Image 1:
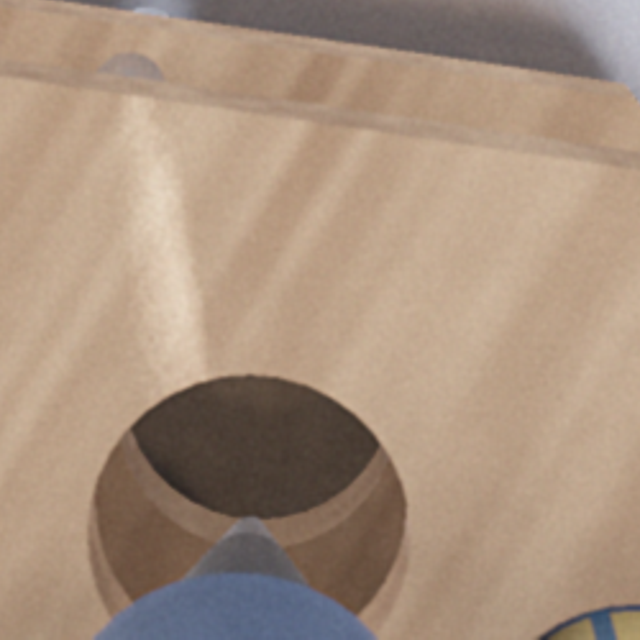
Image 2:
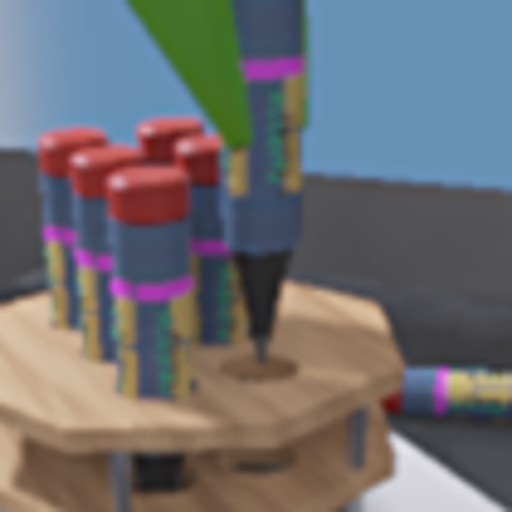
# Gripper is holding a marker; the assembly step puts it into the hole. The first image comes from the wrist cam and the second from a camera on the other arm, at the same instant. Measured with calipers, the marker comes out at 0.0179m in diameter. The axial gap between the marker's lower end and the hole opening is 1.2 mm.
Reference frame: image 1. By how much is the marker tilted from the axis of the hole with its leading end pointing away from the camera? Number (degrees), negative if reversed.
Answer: 0

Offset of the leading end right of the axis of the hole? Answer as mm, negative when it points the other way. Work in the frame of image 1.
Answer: 0.0

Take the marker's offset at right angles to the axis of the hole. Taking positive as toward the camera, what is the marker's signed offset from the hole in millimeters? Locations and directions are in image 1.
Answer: +0.7 mm

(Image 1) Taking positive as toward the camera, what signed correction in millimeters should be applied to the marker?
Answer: -0.7 mm
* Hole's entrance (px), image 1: (249, 535)
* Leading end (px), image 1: (249, 531)
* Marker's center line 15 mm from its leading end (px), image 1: (243, 633)
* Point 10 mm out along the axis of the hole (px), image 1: (244, 600)
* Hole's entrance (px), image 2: (259, 368)
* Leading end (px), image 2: (261, 364)
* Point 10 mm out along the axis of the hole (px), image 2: (259, 328)
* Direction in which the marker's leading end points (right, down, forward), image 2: [0.05, 0.89, 0.45]
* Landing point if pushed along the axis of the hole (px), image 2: (261, 368)
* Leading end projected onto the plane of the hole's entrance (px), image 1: (250, 524)

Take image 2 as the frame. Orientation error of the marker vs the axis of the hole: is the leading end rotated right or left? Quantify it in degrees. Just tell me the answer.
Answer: 0°
